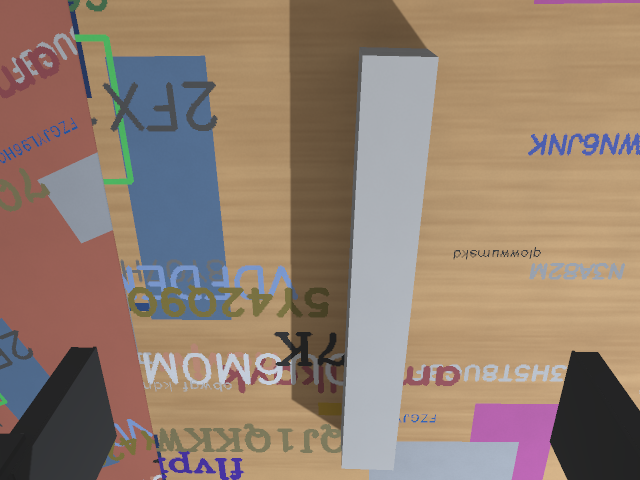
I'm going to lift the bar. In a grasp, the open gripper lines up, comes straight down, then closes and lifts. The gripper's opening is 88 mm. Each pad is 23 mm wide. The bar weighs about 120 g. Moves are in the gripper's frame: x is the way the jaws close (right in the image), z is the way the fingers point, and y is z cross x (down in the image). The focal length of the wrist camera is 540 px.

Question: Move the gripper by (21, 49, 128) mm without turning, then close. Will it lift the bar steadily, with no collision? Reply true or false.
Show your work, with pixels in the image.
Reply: Open fingertips: (281, 282) and (479, 283)
Their height above the table: 12 mm
Way in: clear.
The fingers overlap it by 13 mm from their tips.
Width at the pads: 26 mm
Once gripped, the pads press on it head-on.
Weight: about 120 g
Center of mass: (378, 286), 2 mm horizontally from the middle of where it's gripped
The pads can hold that.
Answer: true

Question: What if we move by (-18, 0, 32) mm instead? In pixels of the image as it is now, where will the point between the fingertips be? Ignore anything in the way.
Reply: (257, 306)

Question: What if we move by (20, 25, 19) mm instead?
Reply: (412, 422)

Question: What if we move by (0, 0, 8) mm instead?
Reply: (331, 368)
